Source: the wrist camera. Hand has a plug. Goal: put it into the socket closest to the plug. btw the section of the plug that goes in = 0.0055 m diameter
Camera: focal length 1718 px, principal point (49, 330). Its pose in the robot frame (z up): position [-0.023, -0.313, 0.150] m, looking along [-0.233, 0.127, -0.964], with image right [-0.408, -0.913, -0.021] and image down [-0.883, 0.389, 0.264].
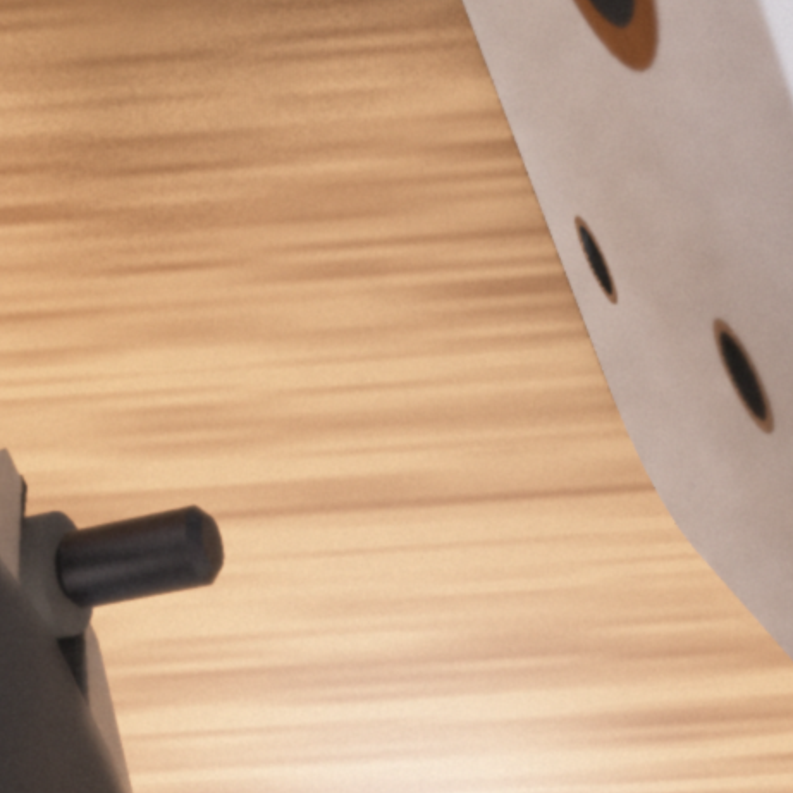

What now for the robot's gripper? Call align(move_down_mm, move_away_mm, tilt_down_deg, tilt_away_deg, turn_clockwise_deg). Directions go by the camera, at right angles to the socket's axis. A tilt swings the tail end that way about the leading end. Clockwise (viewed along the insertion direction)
align(2.7, -6.6, 10, -15, 0)
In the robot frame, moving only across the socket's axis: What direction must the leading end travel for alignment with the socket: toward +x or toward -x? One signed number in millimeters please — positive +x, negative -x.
0
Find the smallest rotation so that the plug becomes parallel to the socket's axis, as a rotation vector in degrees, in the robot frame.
[17, 0, 4]
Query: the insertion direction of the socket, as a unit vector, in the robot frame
[0.00, -1.00, 0.00]
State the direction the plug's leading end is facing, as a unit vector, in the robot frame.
[-0.06, -0.95, 0.30]
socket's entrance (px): (743, 375)
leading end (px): (213, 542)
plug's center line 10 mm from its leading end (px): (79, 569)
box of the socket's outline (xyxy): [720, 330, 767, 421]
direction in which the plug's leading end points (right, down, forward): [0.89, -0.23, -0.39]
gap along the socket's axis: 34 mm
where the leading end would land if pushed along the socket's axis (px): (703, 345)
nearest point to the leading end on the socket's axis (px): (220, 584)
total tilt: 17.8°
